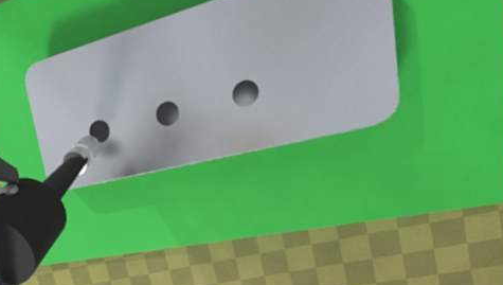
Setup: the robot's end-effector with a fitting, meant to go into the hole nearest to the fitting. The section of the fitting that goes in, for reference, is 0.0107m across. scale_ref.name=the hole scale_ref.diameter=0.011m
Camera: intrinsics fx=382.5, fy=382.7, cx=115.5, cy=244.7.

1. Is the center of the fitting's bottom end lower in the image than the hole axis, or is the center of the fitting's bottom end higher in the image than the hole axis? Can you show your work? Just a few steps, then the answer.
Tip at [90, 146], hole at [99, 131]
Gap along the axis ≈ 13.3 mm
Pushed straight in, it lands at [100, 146]
Its miss has a component of 15.2 px toward the bottom of the picture
Scale that way ≈ 2.05 px/mm
Offset = 15.2 / 2.05 = 7.4 mm
So: lower
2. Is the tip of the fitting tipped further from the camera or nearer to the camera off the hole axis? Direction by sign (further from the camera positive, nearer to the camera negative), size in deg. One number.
+5
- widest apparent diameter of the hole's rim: 23 px
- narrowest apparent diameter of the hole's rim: 20 px
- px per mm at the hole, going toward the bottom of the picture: 2.1
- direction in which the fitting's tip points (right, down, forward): [0.27, -0.56, 0.78]
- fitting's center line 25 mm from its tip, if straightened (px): [67, 144]
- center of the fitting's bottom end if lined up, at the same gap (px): [89, 129]
